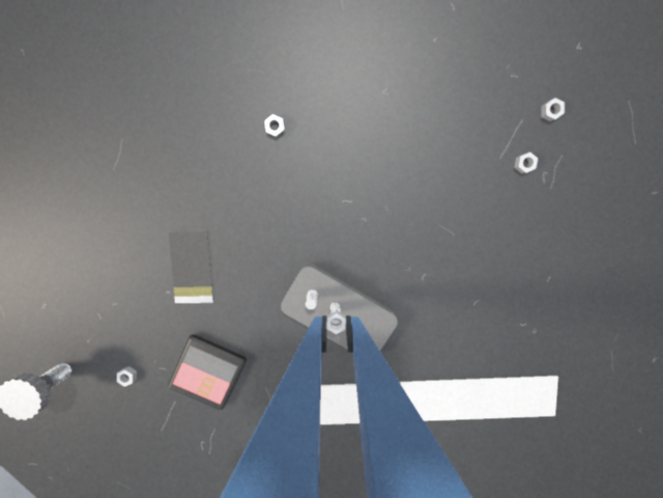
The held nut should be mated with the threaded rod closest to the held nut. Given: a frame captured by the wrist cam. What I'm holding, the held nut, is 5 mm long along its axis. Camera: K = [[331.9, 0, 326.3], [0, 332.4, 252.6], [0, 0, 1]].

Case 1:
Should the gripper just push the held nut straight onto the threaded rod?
Yes. It's lined up and straight, so slide it straight on.
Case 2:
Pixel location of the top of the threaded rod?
(336,318)
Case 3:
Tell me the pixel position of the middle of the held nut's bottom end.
(336,320)
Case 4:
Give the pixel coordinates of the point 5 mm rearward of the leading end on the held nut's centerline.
(336,323)
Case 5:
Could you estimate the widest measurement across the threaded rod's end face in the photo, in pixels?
11 px
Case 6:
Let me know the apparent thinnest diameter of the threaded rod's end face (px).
10 px
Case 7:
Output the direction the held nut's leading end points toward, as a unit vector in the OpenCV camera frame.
[0.00, -0.16, 0.99]
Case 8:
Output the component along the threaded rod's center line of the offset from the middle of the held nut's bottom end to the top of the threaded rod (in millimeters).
2.4 mm
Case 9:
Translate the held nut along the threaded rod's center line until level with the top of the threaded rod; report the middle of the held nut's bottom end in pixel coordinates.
(336,318)
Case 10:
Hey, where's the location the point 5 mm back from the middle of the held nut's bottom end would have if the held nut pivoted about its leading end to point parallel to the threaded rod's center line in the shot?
(336,323)
